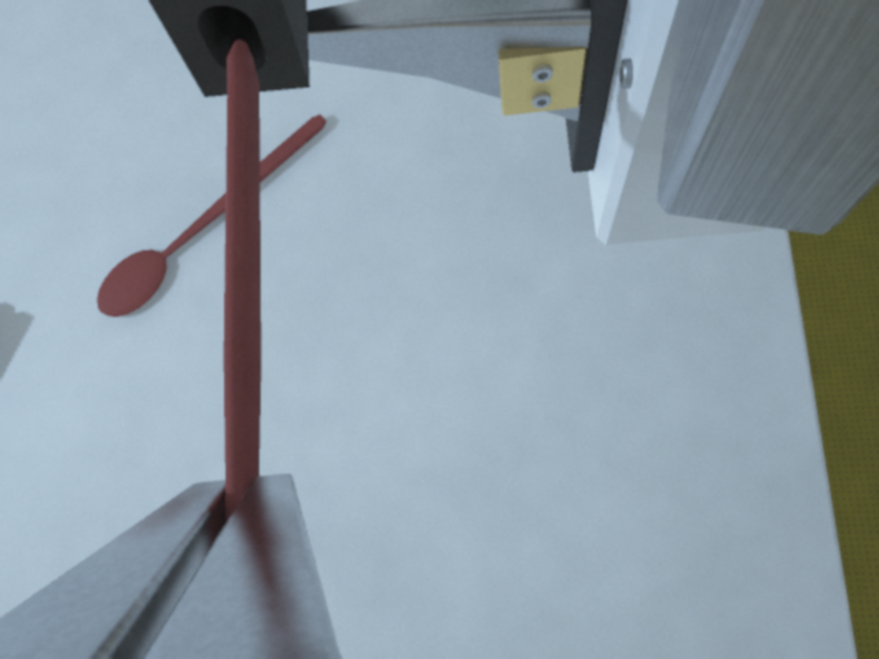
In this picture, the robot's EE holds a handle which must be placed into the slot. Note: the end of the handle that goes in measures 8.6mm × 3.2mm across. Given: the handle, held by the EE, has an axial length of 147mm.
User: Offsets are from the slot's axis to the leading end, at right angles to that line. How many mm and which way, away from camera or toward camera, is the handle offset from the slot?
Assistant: 1 mm toward the camera.
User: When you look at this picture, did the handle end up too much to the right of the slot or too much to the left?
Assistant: right
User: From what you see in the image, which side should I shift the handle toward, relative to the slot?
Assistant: The left
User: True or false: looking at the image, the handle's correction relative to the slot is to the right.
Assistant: False
